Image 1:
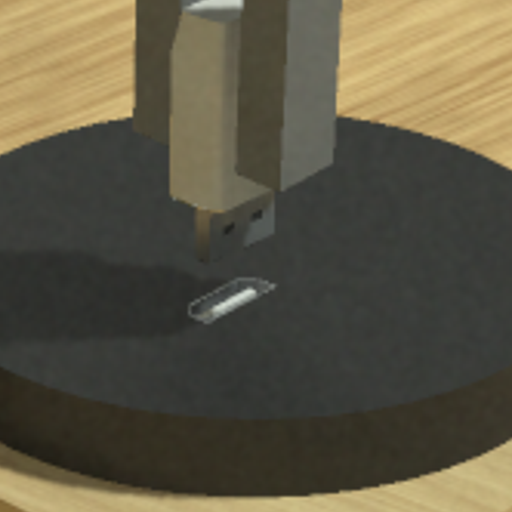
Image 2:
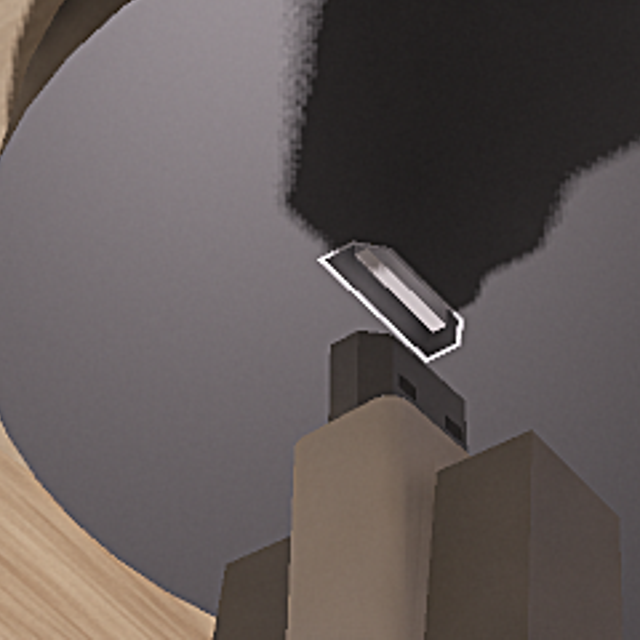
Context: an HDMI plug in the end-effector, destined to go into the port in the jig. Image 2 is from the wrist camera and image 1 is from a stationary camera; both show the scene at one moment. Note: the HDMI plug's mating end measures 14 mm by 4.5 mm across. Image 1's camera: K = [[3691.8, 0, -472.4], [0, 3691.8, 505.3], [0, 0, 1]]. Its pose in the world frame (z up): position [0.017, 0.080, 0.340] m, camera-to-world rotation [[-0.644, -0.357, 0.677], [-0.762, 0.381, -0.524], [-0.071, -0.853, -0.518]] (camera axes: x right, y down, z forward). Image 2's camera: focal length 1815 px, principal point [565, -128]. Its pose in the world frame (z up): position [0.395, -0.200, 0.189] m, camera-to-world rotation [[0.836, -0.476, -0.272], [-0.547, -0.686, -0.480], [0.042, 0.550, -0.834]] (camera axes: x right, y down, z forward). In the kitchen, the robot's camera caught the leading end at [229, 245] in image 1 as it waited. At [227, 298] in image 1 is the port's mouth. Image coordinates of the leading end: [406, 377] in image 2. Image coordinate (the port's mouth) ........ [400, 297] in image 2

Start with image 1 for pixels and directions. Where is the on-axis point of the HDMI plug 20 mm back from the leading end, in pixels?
[232, 117]
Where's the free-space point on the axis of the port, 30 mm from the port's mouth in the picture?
[233, 111]
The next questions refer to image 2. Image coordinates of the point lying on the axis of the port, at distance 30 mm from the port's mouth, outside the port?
[385, 619]
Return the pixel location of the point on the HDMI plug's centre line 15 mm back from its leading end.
[410, 538]
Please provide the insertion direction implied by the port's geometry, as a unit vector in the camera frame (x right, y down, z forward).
[-0.04, -0.55, 0.83]
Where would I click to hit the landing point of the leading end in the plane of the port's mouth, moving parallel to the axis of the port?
[409, 300]
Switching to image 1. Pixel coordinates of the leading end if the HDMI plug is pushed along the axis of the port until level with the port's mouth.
[228, 296]
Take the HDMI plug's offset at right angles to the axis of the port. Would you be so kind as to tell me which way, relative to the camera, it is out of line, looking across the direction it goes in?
Away from the camera
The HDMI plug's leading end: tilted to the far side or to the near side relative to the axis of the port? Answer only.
near side
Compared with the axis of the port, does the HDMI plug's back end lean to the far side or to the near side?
far side
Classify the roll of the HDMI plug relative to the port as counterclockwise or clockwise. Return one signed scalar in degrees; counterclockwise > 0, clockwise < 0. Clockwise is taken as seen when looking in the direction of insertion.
0
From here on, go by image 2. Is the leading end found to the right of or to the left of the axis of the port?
right
